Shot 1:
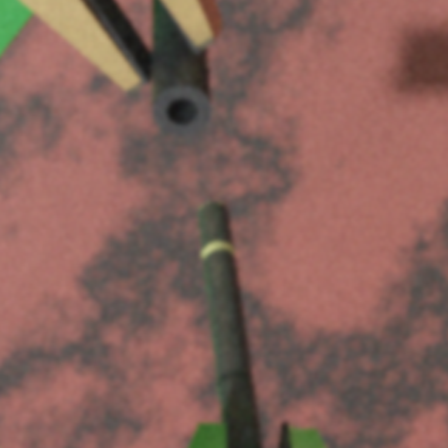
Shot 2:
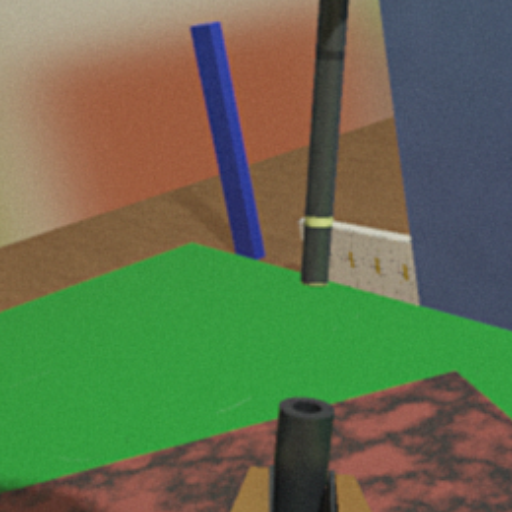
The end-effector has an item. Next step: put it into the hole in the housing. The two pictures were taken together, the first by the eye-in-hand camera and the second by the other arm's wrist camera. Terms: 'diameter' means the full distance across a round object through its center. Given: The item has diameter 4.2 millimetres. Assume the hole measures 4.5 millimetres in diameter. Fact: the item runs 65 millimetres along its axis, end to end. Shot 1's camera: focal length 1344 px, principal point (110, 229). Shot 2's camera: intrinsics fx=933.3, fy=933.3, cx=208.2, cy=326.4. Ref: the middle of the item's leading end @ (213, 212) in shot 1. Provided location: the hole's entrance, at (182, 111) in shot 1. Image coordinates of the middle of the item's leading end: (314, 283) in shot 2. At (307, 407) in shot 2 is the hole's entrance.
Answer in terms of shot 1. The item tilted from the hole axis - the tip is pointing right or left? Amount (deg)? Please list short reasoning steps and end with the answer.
Tip at (213, 212)
30 mm back along its center line: (233, 370)
If it were straight, that would be at (223, 370)
The difference has a component of 10.4 px right
At about 8.76 px/mm, that's 10.4 / 8.76 = 1.2 mm
Its rear end leans asin(1.2 / 30) = 2° that way, so its tip points left
Answer: 2° left

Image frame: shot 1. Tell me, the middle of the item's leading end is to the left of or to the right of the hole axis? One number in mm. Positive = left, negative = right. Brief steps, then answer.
Tip at (213, 212), hole at (182, 111)
Gap along the axis ≈ 17.5 mm
Pushed straight in, it lands at (208, 139)
Its miss has a component of 25.2 px right
Scale that way ≈ 7.08 px/mm
Offset = 25.2 / 7.08 = 3.6 mm
Answer: -3.6

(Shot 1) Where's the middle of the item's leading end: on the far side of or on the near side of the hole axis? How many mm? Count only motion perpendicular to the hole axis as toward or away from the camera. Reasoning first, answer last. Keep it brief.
Shot 1: tip at (213, 212), hole at (182, 111)
Shot 2: tip at (314, 283), hole at (307, 407)
Let g be the gap along the axis, d the offset away from shot 1's camera, and s the offset to the right in shot 1
s ≈ 3.6 mm
In shot 1 it looks 13.5 mm out along the axis: 0.54 g + 0.84 d - 0.01 s = 13.5
In shot 2 it looks 18.5 mm out along the axis: 0.93 g + 0.33 d + 0.17 s = 18.5
Solving: g = 17.5 mm, d = 4.9 mm
Answer: 4.9 mm to the far side
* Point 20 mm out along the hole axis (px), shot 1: (185, 195)
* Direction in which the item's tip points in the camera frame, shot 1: [-0.02, -0.61, 0.79]
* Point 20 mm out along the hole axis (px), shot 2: (321, 277)
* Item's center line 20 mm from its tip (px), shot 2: (323, 148)
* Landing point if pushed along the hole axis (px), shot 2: (302, 392)

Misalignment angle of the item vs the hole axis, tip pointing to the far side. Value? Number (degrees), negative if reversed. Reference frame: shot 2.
-1
